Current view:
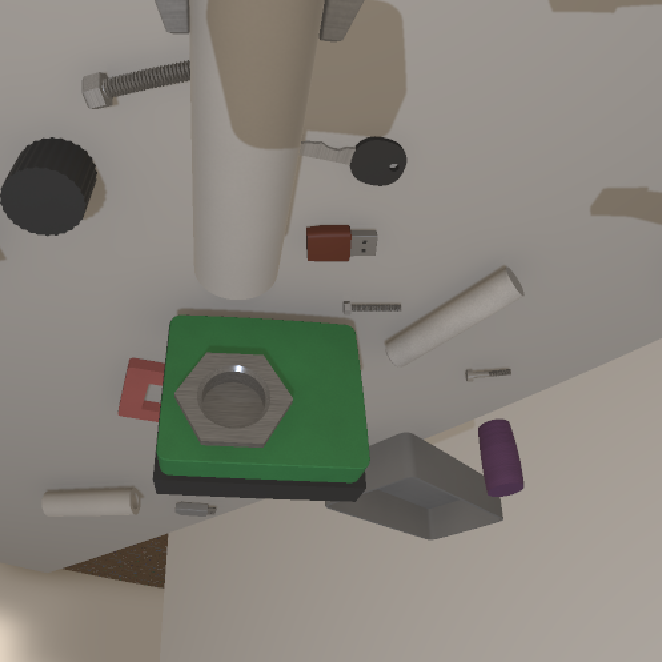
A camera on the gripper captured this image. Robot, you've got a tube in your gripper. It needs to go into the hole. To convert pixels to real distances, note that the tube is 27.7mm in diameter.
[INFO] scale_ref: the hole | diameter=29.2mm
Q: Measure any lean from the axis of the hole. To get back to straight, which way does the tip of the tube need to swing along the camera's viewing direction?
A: Toward the camera

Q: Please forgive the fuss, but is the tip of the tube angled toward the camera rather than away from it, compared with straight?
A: No

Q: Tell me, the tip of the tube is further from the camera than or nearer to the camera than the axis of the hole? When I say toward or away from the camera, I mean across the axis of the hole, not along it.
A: Further
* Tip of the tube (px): (236, 267)
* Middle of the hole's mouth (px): (234, 395)
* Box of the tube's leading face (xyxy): [194, 238, 277, 299]
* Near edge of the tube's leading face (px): (233, 299)
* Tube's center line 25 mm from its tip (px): (240, 212)
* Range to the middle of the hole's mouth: 23.0 cm
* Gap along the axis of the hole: 76.8 mm
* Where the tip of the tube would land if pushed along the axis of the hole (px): (227, 389)
